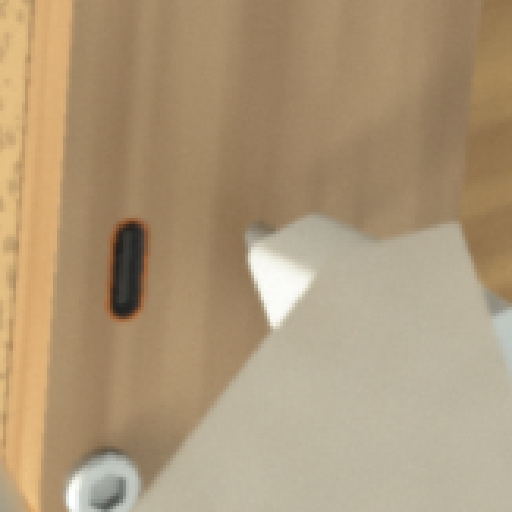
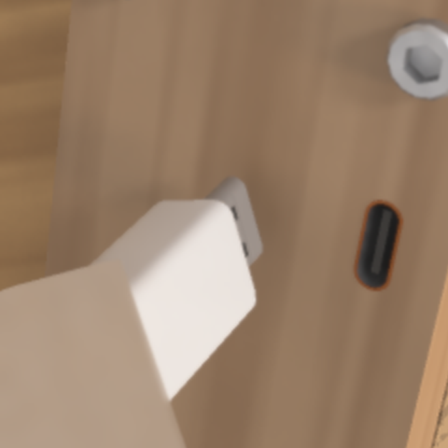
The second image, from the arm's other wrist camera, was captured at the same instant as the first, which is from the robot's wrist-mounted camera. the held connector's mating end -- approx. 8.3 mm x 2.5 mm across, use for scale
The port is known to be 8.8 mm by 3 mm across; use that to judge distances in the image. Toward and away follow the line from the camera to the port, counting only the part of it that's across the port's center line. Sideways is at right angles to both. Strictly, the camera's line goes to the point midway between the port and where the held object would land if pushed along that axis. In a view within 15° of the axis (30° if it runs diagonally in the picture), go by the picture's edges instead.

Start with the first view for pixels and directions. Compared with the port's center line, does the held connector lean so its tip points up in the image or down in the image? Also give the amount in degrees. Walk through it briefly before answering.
Tip at (266,263)
10 mm back along its center line: (317,290)
If it were straight, that would be at (316,297)
The difference has a component of 6.6 px up in the image
At about 11.24 px/mm, that's 6.6 / 11.24 = 0.6 mm
Its tail end leans asin(0.6 / 10) = 3° that way, so its tip points down in the image
Answer: Down, 3°
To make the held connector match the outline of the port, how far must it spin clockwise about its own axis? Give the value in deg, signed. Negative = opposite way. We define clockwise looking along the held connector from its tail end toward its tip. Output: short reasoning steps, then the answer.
Across its tip, its midline runs from (255,269) to (278,257)
Matched to the port, that would run from (254,264) to (279,262)
So it's rolled about 24° counterclockwise
Answer: 24
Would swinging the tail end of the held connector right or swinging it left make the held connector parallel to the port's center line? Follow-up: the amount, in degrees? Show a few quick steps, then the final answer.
Tip at (266,263)
10 mm back along its center line: (317,290)
If it were straight, that would be at (316,297)
The difference has a component of 1.5 px right
At about 10.79 px/mm, that's 1.5 / 10.79 = 0.1 mm
Its tail end leans asin(0.1 / 10) = 1° that way, so its tip points left
Answer: Left, 1°
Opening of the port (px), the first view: (127,270)
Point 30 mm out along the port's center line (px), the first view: (271,389)
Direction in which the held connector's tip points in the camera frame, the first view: [-0.52, -0.11, 0.84]
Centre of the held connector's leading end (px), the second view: (243,215)
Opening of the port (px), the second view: (377,245)
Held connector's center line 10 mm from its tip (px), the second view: (191,269)
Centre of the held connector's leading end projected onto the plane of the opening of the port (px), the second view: (255,204)
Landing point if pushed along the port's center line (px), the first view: (255,256)
